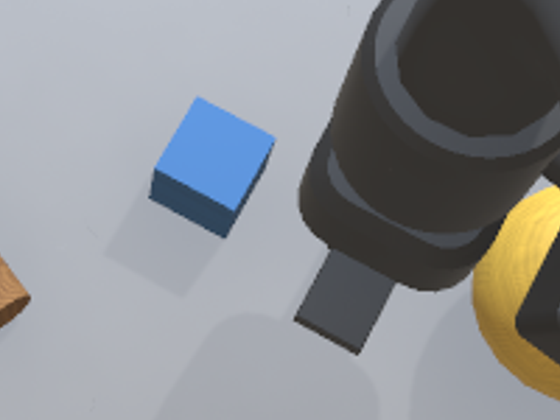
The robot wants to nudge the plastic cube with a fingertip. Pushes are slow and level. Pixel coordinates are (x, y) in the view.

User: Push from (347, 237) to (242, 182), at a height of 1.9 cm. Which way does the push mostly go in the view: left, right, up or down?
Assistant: left

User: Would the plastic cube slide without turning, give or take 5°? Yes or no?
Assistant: Yes
